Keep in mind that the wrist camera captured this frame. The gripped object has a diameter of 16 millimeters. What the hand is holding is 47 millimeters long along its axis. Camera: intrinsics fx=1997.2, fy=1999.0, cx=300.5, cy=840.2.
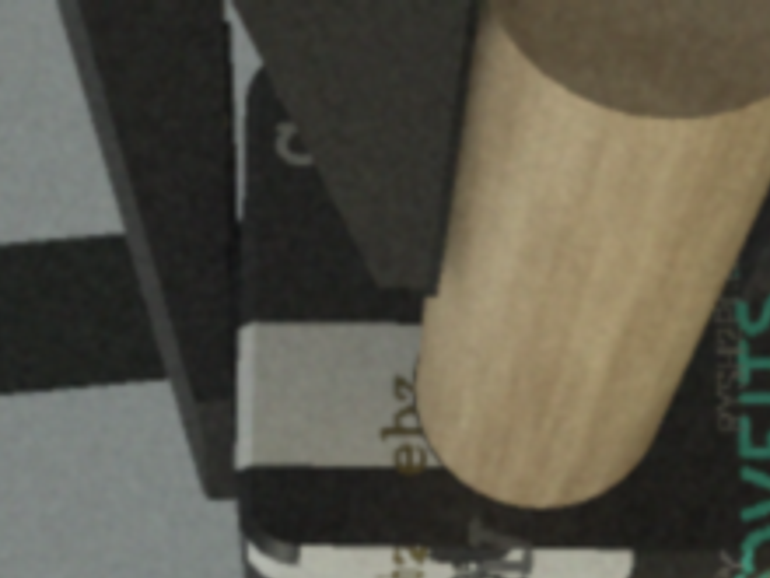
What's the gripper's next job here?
It's lined up and straight, so guide it straight in.

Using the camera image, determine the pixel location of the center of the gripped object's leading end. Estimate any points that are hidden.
(538, 388)

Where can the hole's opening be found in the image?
(538, 389)

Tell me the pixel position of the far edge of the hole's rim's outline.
(571, 275)

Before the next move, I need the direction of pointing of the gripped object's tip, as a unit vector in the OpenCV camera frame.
[0.00, 0.17, 0.99]

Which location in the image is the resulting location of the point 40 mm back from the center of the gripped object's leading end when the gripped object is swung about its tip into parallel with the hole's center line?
(640, 39)

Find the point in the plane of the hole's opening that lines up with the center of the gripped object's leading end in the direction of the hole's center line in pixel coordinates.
(538, 389)

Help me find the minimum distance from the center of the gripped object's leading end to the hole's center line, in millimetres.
0.0 mm
